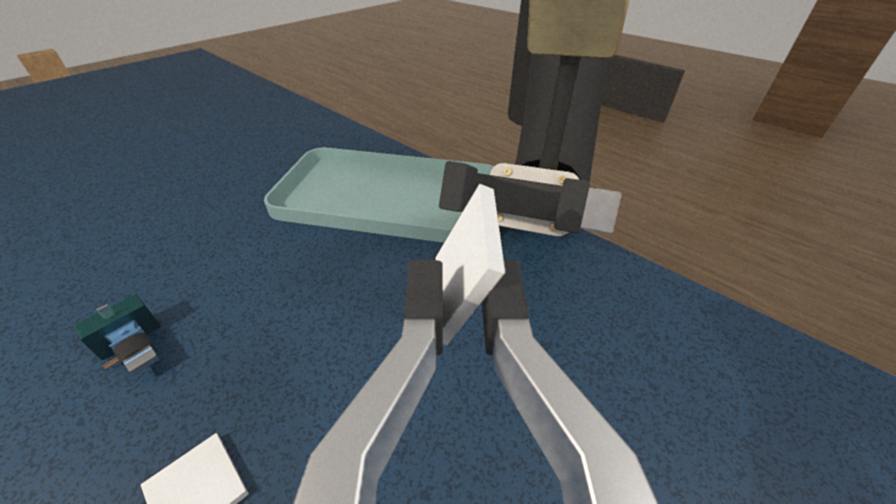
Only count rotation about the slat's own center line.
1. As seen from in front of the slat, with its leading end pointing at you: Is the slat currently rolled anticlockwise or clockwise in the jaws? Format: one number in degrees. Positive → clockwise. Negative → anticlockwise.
-23.8
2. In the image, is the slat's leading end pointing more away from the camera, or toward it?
away
